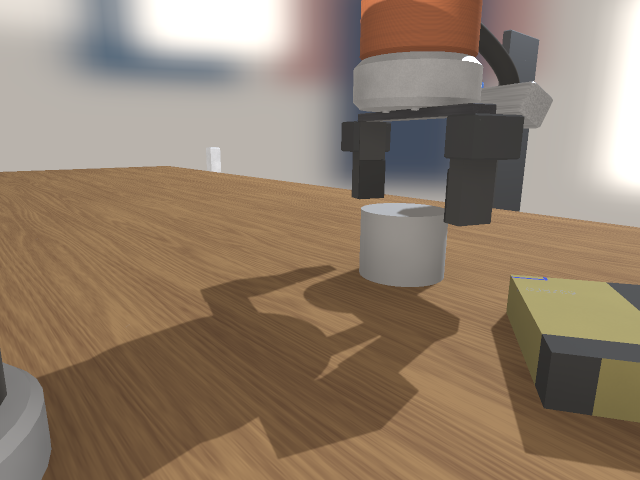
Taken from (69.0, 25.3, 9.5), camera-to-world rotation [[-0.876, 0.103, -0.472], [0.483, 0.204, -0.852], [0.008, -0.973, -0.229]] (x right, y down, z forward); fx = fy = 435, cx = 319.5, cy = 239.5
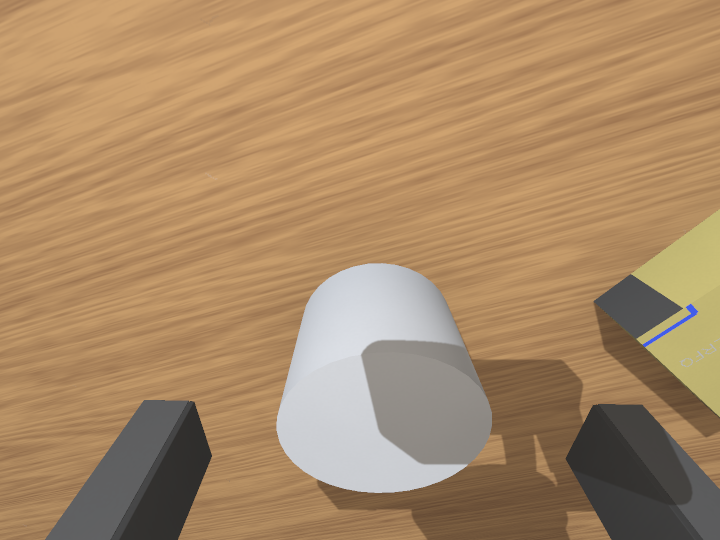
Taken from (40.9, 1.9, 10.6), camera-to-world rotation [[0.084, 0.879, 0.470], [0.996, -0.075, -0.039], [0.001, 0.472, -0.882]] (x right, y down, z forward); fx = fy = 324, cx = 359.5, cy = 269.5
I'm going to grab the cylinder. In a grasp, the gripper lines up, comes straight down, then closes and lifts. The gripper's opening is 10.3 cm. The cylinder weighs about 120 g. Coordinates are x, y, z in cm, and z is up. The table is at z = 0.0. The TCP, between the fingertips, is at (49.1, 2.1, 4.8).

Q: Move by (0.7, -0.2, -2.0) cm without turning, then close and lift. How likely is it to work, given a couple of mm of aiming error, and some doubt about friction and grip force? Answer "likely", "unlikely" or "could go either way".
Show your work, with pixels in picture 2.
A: Open fingertips: (229, 388) and (532, 391)
Their height above the table: 2.8 cm
Way in: clear.
The fingers overlap it by 1.9 cm from their tips.
Width at the pads: 5.9 cm
Once gripped, the pads press on it head-on.
Weight: about 120 g
Center of mass: (379, 371), 0.5 cm horizontally from the middle of where it's gripped
The pads can hold that.
Answer: likely
